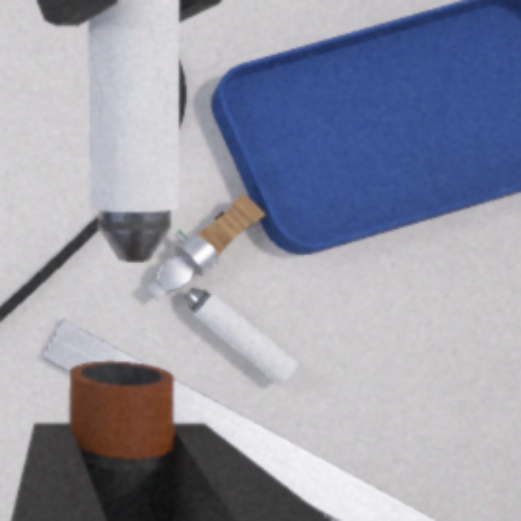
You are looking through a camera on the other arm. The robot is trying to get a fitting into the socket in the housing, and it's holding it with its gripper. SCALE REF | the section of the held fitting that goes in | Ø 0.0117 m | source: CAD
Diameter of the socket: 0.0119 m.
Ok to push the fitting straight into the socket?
Not yet. Tilt the fitting's back end 4° away from the camera, pivoting on its tip. Move the fitting 2 mm left and 15 mm toward the camera. Then push it straight in.
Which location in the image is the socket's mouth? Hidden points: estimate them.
(121, 374)
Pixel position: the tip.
(134, 259)
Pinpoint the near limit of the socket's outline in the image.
(120, 385)
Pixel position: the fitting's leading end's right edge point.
(150, 259)
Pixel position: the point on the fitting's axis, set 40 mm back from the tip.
(133, 14)
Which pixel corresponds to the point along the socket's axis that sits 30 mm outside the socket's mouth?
(123, 173)
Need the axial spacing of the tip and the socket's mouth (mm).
16 mm
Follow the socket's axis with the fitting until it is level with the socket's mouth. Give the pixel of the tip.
(133, 351)
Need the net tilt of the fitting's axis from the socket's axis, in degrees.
4°
